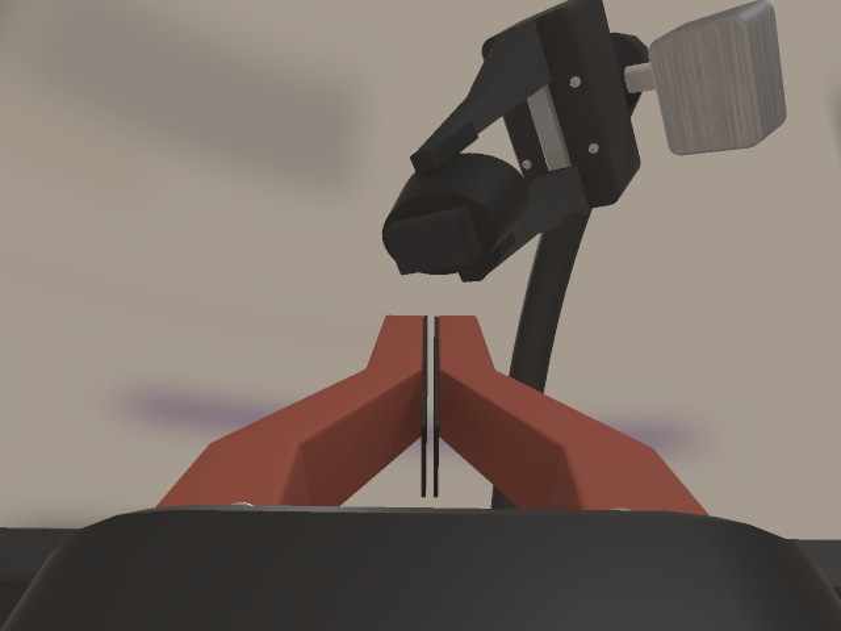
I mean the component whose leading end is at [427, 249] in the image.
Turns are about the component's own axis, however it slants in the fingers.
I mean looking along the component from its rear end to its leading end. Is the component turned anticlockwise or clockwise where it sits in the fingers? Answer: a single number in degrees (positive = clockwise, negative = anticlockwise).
-3
